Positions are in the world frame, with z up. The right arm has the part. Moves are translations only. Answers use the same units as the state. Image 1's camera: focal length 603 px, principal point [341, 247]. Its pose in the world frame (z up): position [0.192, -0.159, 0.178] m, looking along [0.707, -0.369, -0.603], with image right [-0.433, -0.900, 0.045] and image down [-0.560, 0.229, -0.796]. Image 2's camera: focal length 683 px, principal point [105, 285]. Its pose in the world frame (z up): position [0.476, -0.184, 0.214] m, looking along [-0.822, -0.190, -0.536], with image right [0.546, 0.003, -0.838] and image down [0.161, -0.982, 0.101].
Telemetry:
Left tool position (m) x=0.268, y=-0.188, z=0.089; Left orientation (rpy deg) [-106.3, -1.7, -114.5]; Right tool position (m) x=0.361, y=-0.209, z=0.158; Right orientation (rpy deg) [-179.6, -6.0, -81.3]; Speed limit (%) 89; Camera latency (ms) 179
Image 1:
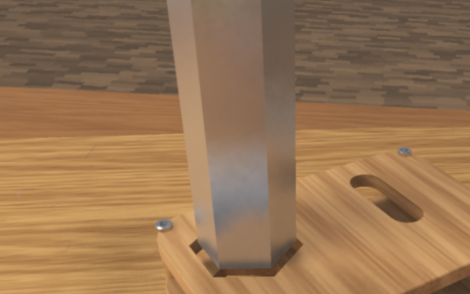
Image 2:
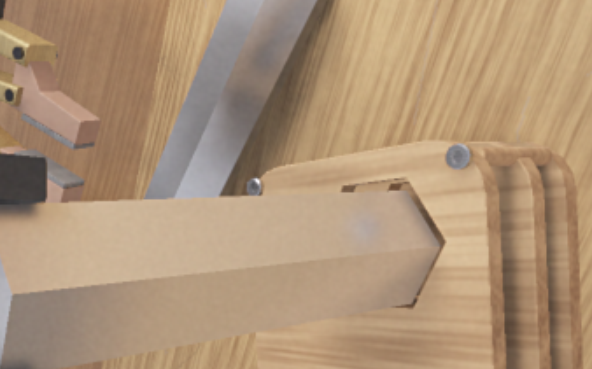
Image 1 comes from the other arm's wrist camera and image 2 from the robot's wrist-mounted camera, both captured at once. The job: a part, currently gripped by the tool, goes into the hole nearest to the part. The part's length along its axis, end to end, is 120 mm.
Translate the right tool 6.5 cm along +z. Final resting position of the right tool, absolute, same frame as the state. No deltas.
x=0.361, y=-0.209, z=0.223
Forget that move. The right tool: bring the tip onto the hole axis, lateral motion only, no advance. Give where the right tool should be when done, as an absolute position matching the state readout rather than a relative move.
x=0.360, y=-0.208, z=0.158
